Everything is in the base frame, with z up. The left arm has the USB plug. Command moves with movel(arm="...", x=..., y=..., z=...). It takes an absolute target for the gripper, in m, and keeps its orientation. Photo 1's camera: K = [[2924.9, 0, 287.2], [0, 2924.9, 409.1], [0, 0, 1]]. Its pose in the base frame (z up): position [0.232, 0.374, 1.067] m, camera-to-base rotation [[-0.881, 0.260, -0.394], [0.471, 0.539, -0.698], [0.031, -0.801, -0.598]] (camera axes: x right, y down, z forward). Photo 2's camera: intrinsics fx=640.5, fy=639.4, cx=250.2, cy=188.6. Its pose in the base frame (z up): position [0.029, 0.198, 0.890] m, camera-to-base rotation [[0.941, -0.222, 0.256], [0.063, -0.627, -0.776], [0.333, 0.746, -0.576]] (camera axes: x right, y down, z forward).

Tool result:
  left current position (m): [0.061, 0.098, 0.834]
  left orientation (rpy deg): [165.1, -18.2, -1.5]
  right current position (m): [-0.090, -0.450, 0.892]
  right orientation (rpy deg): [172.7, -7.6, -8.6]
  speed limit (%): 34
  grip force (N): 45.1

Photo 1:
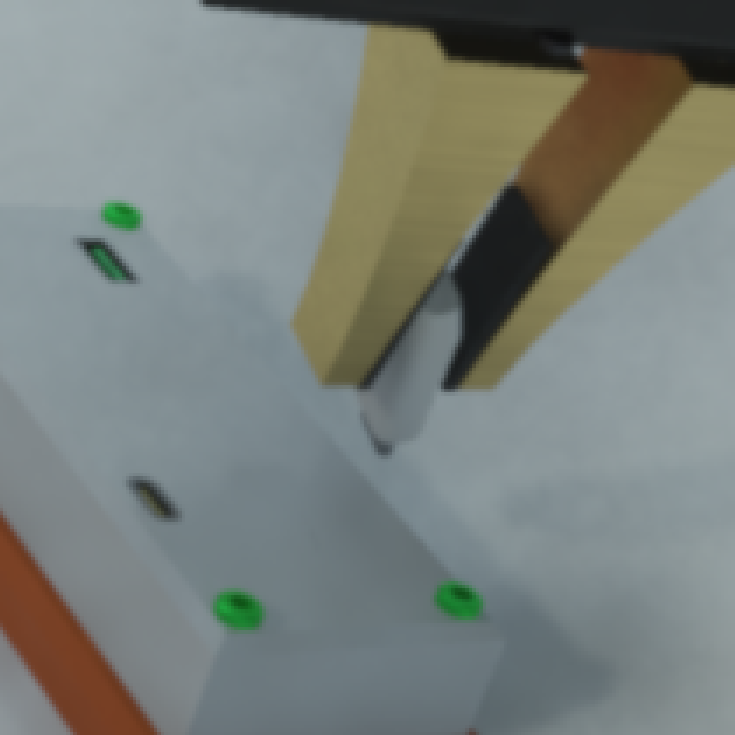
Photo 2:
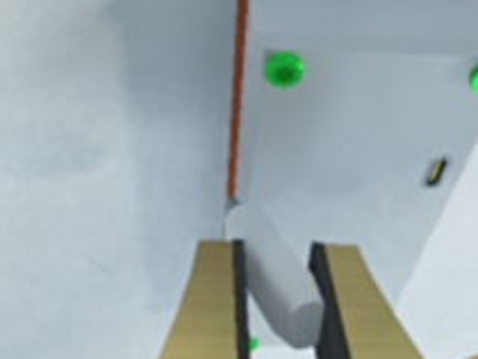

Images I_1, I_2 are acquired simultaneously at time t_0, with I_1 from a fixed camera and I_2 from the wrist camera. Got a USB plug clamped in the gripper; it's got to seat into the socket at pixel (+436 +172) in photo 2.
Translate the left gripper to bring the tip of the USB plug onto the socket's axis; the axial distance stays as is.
movel(arm="left", x=0.100, y=0.108, z=0.847)
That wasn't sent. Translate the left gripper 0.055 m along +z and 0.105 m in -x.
movel(arm="left", x=-0.044, y=0.098, z=0.889)
